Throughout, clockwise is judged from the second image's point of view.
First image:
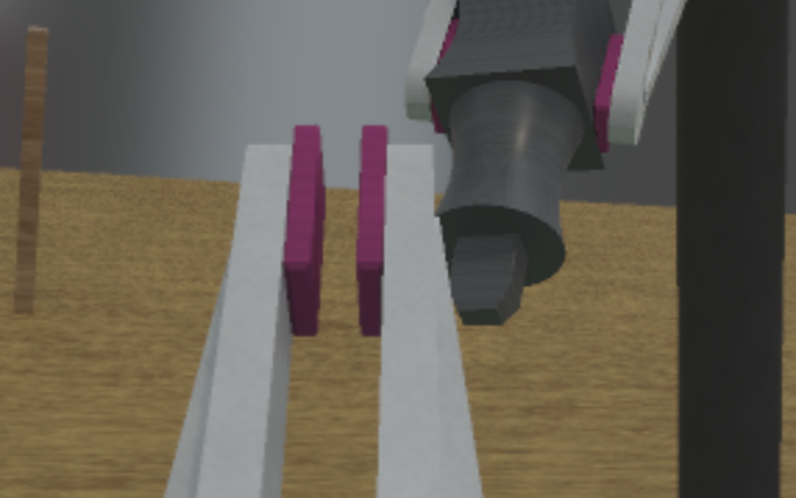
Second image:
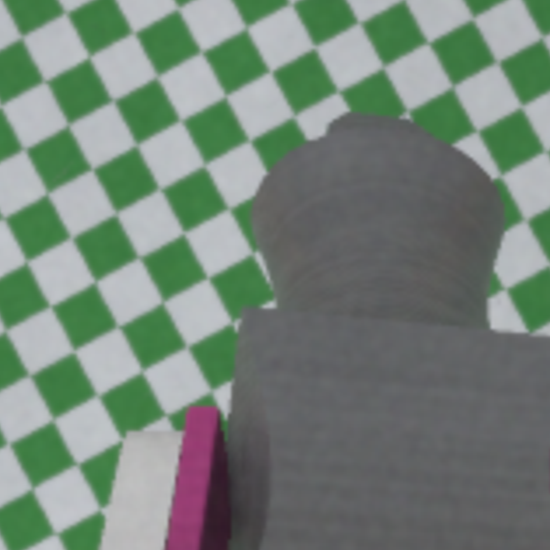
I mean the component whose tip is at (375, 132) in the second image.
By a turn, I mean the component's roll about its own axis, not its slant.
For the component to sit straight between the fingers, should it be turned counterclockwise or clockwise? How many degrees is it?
counterclockwise, 11.0 degrees
